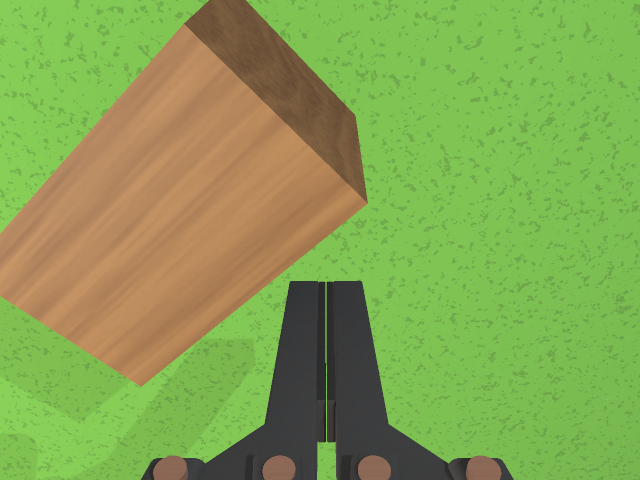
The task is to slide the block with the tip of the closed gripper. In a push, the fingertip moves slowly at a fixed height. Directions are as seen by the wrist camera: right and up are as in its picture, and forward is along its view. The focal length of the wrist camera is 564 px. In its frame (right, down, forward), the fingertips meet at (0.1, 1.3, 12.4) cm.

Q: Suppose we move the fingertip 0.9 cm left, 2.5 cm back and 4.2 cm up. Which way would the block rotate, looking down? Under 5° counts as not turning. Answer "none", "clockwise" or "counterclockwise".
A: counterclockwise
